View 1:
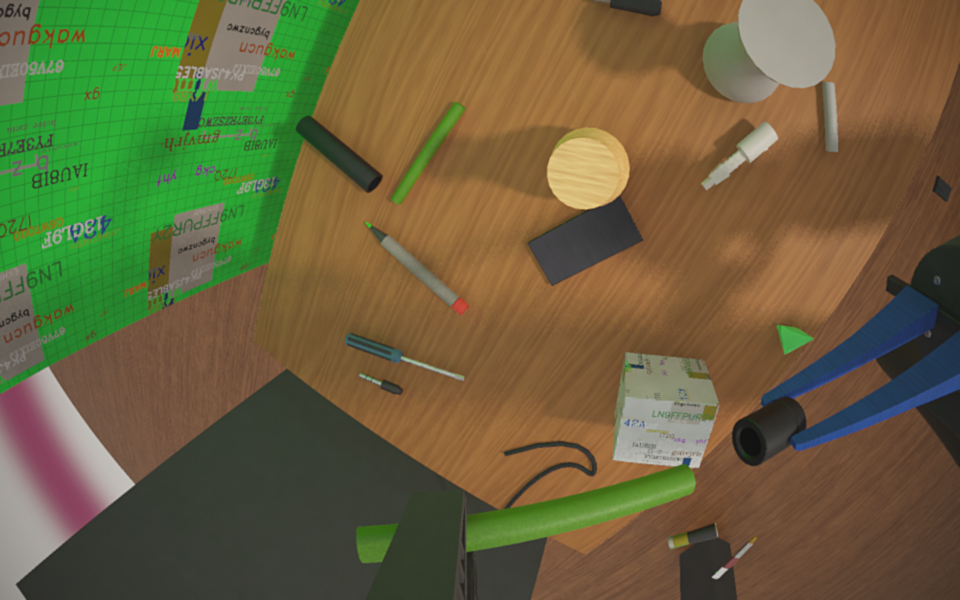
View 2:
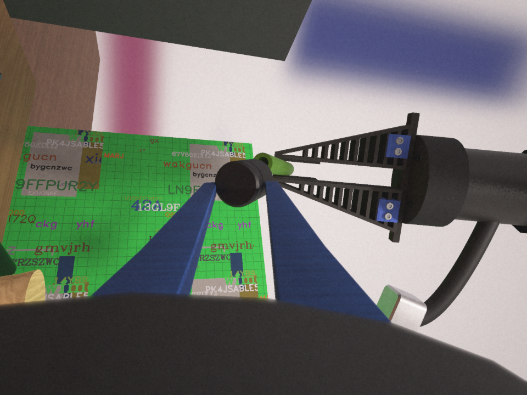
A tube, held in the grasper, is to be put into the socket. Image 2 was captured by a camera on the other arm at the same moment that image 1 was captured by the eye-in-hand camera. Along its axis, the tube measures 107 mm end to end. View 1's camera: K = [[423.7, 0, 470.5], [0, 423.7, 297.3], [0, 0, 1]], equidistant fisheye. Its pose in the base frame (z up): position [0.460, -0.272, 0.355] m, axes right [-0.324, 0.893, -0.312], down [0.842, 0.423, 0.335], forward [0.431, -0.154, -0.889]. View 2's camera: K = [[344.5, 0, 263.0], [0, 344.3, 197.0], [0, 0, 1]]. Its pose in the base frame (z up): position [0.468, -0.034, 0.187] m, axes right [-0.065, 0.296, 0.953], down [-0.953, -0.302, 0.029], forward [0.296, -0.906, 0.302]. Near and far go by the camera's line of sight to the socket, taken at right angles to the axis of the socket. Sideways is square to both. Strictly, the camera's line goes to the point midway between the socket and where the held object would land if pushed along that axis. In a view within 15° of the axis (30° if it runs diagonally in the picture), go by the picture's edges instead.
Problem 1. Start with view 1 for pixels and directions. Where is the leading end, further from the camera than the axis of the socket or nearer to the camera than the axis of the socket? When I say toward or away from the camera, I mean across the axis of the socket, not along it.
further

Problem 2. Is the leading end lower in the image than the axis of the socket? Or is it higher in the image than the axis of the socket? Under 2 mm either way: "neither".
neither

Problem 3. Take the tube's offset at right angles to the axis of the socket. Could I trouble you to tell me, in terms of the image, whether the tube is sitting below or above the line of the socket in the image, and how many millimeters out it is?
Below, 1.4 mm

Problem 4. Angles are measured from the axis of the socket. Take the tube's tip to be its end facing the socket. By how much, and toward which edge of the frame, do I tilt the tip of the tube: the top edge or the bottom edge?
5° toward the top edge

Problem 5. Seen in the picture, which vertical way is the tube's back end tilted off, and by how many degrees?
Up, 5°
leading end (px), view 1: (685, 479)
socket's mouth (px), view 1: (748, 442)
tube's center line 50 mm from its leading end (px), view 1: (551, 517)
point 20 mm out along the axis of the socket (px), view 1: (708, 463)
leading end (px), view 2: (262, 162)
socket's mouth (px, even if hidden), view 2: (253, 179)
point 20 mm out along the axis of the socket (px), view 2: (263, 175)
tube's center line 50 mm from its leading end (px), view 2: (276, 166)
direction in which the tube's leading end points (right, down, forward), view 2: [-0.20, 0.05, -0.98]
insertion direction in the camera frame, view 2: [-0.25, 0.14, -0.96]
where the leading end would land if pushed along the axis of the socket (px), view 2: (248, 165)
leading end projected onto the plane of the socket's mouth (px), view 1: (739, 451)

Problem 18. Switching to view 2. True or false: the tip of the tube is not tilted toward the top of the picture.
False
